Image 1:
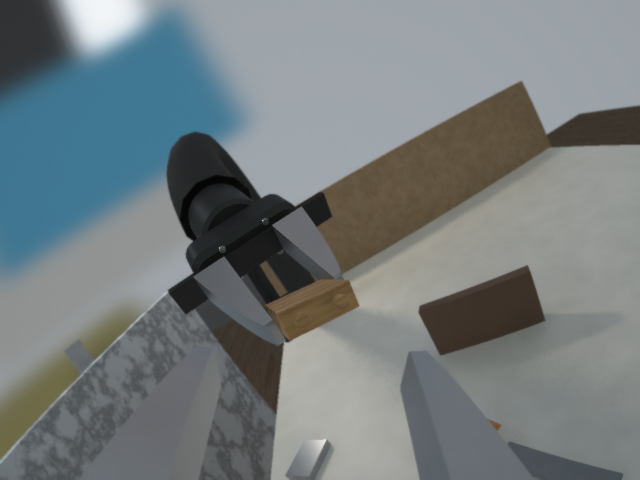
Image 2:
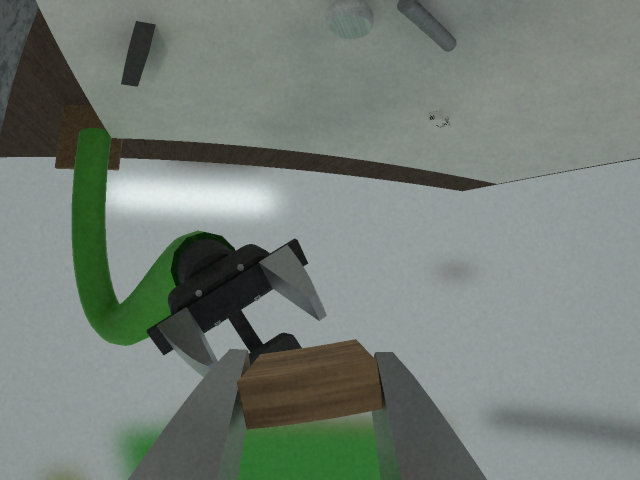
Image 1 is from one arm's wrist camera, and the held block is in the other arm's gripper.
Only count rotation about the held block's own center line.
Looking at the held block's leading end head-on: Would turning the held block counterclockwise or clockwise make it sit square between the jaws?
Counterclockwise
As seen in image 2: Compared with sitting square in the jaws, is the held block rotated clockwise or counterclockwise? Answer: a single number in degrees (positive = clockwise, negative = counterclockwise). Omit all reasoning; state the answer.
-10.5
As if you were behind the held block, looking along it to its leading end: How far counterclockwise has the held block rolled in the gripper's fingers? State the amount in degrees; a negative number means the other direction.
10.5
